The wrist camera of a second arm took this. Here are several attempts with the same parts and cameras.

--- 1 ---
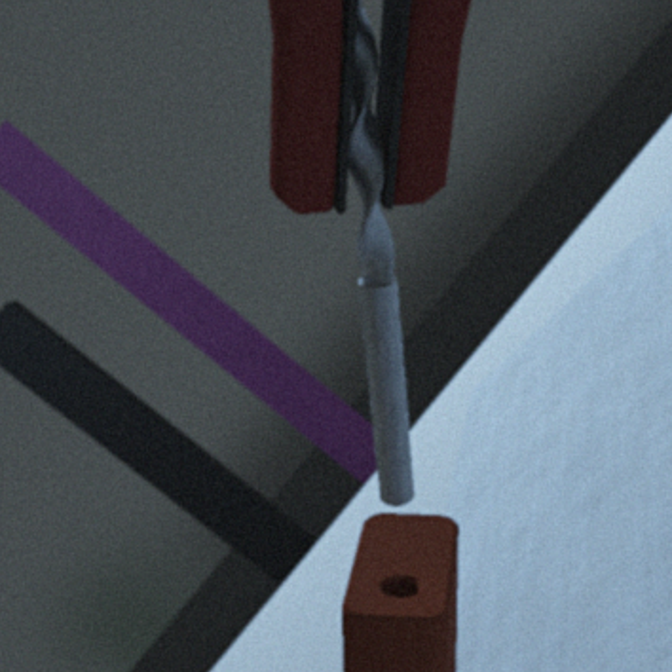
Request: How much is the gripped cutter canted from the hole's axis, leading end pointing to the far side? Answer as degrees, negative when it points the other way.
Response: +6
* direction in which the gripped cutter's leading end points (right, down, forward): [0.07, 0.86, 0.50]

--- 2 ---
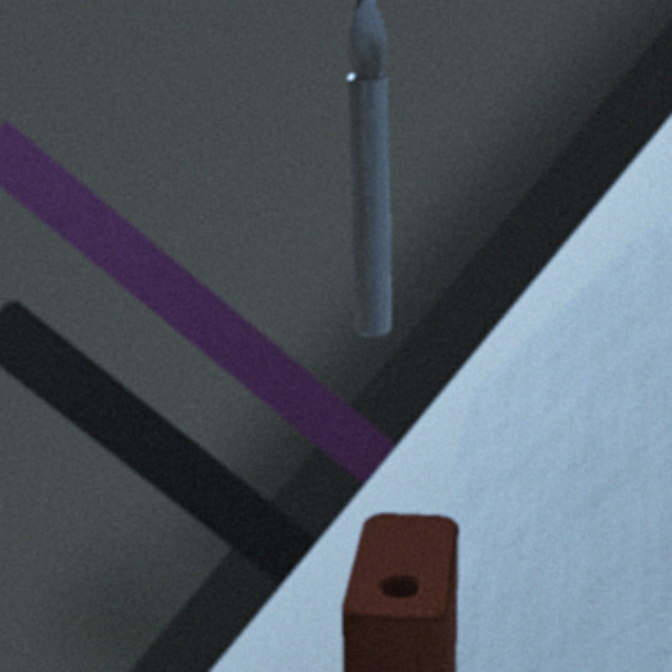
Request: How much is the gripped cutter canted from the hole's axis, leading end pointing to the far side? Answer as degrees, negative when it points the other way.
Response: 0
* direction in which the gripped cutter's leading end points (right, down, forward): [0.01, 0.91, 0.41]

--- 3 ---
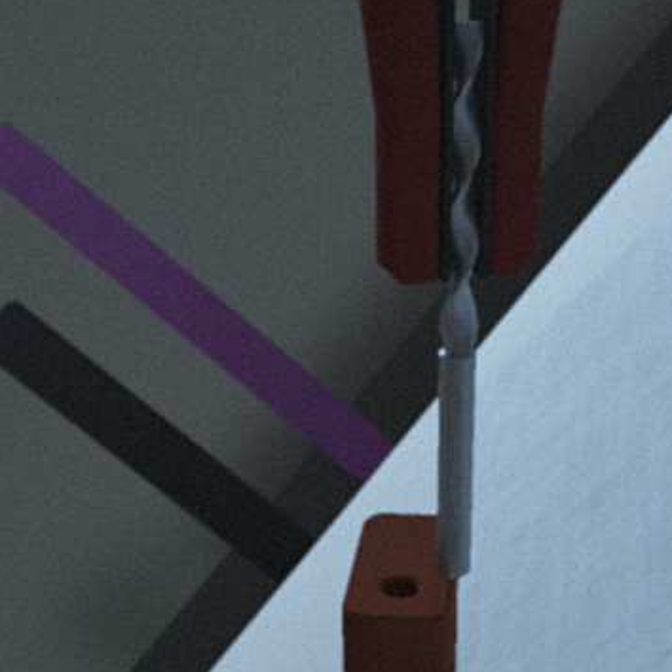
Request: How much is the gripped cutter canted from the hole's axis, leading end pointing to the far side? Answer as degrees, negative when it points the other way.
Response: 0
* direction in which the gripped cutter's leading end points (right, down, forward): [0.00, 0.91, 0.41]

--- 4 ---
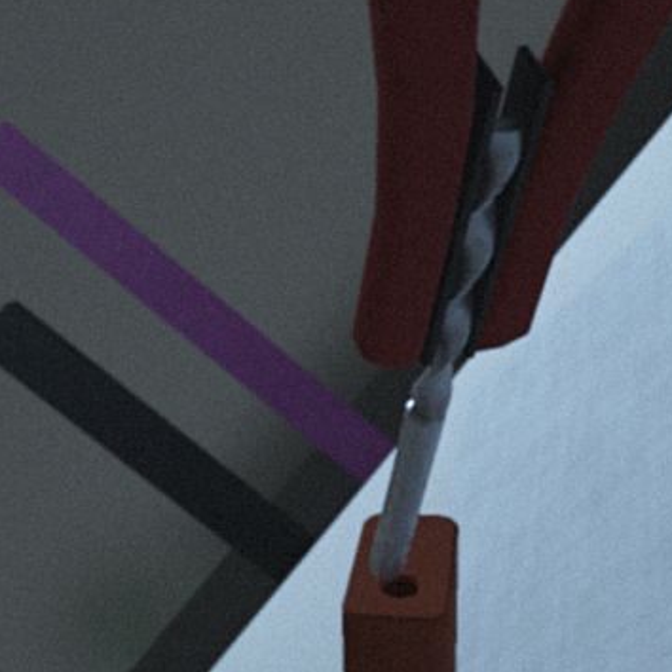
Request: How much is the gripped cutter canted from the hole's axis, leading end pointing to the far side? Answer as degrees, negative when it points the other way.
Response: +25
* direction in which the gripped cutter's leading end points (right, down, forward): [-0.16, 0.64, 0.75]

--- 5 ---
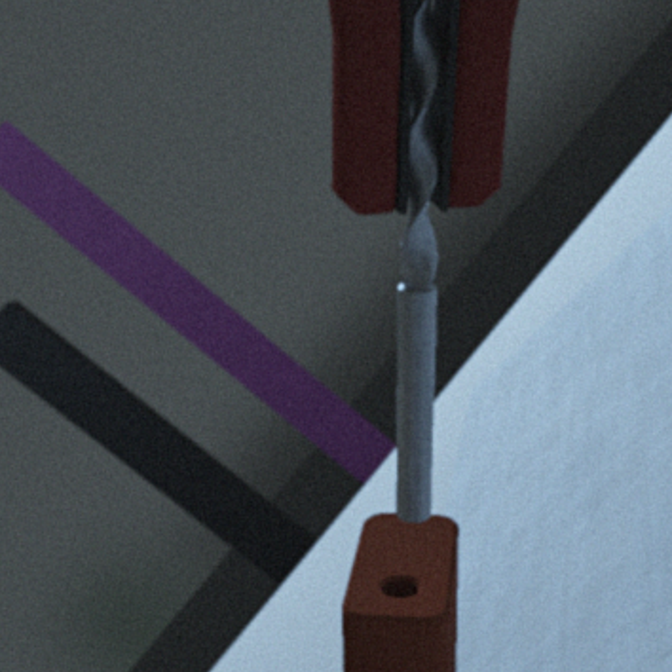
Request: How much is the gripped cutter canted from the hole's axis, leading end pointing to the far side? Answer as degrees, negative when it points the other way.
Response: +1
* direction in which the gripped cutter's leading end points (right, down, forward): [-0.01, 0.90, 0.43]

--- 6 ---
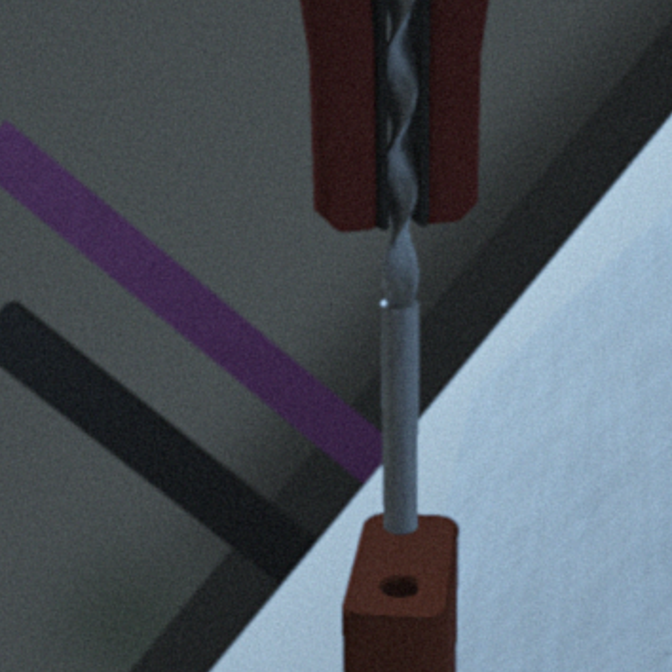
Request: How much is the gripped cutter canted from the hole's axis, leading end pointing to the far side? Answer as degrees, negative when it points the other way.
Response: 0
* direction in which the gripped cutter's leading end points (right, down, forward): [0.00, 0.91, 0.41]

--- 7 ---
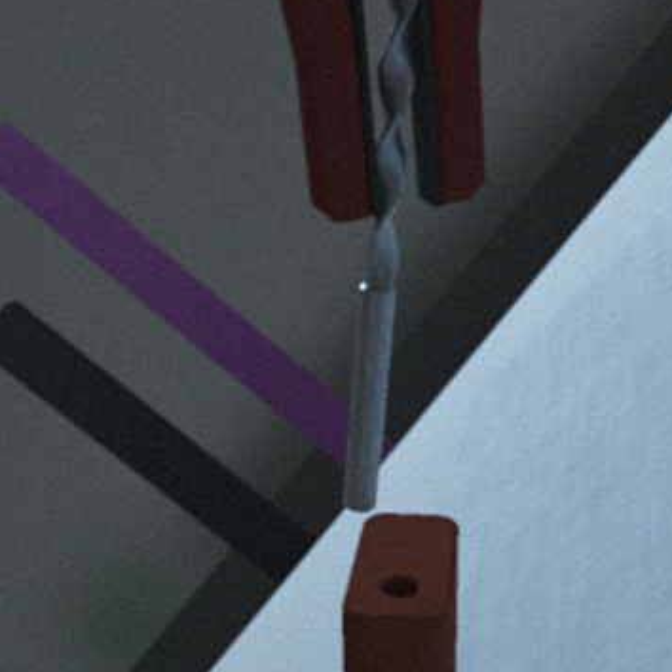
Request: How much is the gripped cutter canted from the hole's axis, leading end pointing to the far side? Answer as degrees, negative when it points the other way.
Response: -2
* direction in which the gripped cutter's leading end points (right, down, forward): [-0.09, 0.92, 0.37]

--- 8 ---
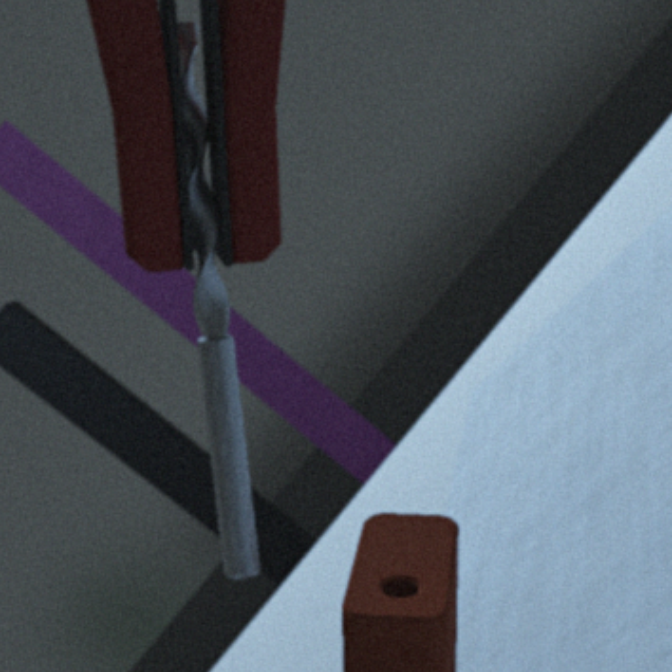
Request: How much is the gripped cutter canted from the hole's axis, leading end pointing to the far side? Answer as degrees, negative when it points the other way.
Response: -16
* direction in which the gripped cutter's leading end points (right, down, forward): [0.09, 0.98, 0.16]
